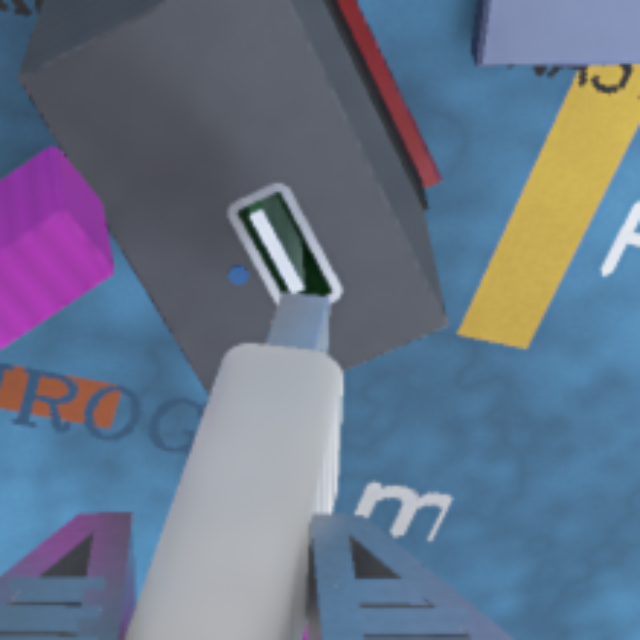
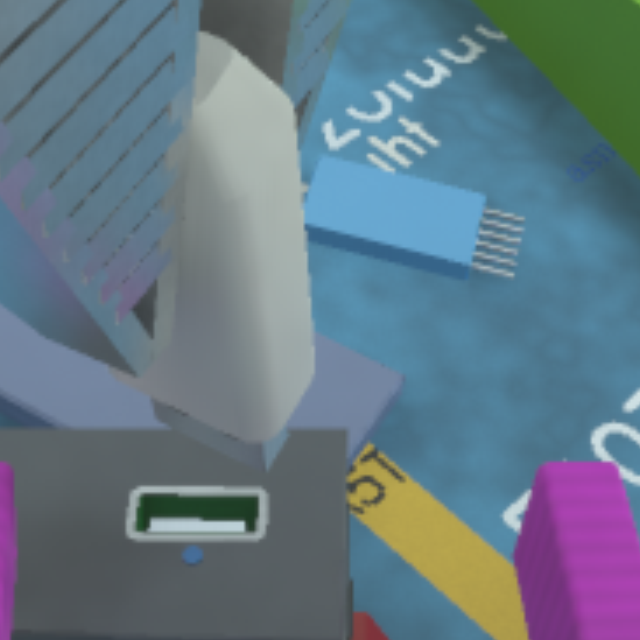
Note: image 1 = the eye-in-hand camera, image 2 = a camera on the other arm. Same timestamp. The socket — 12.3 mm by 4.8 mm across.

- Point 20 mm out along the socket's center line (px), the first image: (290, 351)

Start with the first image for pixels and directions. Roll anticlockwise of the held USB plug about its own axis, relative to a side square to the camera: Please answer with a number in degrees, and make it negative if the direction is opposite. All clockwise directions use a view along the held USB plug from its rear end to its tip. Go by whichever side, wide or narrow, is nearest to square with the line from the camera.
+12
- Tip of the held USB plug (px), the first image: (304, 348)
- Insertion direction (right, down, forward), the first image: [0.01, -0.57, 0.82]
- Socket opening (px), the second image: (197, 513)
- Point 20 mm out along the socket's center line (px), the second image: (179, 384)
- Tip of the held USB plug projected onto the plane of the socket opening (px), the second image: (231, 514)
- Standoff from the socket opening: 13.8 mm

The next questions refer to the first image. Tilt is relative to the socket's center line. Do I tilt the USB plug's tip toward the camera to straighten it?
No.

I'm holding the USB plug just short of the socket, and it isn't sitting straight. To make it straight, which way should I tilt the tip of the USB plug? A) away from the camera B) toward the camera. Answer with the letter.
A
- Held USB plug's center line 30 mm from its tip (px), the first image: (242, 562)

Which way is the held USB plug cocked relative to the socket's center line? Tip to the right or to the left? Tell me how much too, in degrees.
Right, 11 deg

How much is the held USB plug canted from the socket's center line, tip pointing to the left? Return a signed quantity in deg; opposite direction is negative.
-11

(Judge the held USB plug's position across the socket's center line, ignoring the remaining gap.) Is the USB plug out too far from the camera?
Yes
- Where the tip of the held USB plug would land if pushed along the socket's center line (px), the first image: (300, 281)
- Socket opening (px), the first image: (285, 252)
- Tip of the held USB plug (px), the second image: (221, 428)
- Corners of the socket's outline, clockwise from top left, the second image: (138, 493), (259, 494), (256, 533), (134, 532)
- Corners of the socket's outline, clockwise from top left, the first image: (235, 211), (280, 190), (334, 292), (291, 312)
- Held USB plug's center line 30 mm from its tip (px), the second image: (188, 253)

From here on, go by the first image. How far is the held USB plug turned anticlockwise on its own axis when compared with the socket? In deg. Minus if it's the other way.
-28

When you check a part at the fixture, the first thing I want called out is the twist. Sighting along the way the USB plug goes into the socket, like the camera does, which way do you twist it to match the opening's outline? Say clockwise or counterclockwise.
counterclockwise
